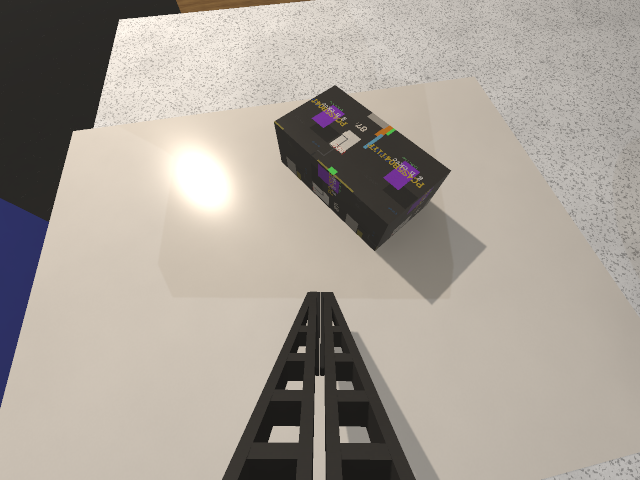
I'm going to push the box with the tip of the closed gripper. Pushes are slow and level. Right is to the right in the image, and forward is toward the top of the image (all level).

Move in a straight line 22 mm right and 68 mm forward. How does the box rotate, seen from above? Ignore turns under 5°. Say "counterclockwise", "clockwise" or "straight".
counterclockwise

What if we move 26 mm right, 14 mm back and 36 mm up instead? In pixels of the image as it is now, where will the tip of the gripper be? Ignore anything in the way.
(402, 315)

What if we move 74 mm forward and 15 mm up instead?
(320, 148)
